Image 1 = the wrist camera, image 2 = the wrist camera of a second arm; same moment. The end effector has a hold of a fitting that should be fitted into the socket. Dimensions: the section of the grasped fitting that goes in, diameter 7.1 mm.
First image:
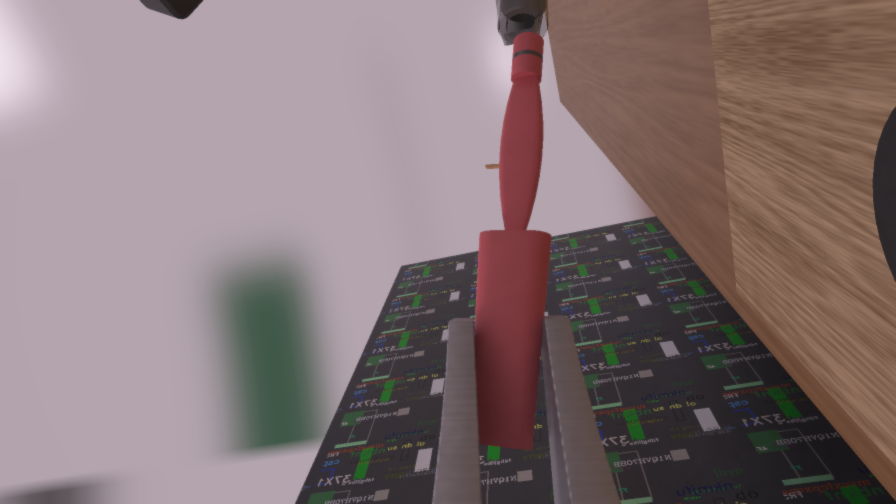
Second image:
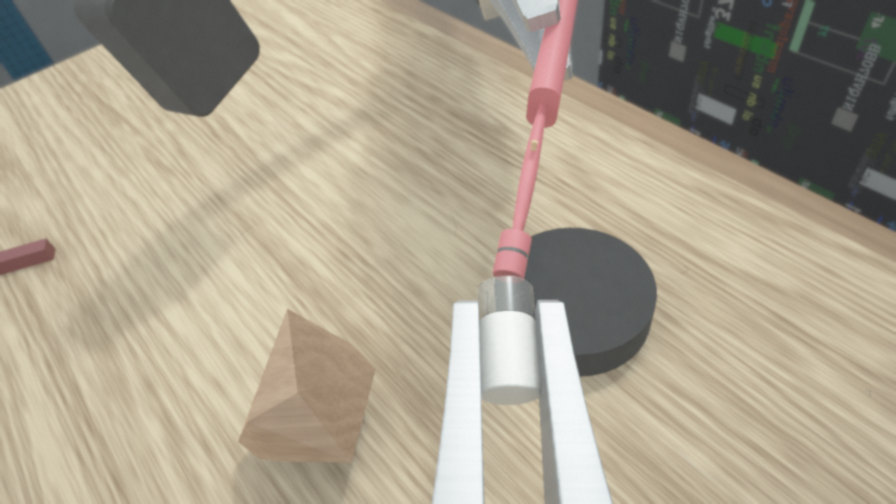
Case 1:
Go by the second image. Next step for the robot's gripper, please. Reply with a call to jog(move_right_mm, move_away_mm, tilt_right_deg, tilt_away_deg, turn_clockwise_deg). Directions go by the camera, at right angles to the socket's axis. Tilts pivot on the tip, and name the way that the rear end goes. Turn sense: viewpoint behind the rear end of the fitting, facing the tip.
jog(-0.8, -1.4, -13, 5, 0)
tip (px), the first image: (528, 40)
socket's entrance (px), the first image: (522, 27)
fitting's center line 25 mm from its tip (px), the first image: (521, 138)
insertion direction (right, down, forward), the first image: [0.07, -0.88, 0.47]
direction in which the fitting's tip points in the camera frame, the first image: [0.09, -0.97, 0.24]
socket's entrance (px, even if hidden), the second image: (504, 288)
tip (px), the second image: (507, 276)
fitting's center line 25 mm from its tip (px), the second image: (527, 183)
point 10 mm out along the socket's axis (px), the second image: (502, 249)
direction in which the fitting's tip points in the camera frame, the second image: [-0.23, 0.88, -0.42]
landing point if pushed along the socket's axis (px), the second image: (508, 291)
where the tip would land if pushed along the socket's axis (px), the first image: (528, 29)

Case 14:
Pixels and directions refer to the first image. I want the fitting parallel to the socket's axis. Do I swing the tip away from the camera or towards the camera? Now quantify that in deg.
14° away

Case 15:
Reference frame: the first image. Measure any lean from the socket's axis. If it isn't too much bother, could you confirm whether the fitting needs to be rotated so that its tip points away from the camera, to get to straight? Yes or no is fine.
Yes

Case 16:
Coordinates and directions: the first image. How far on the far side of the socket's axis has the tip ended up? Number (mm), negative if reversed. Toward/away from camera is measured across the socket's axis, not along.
1
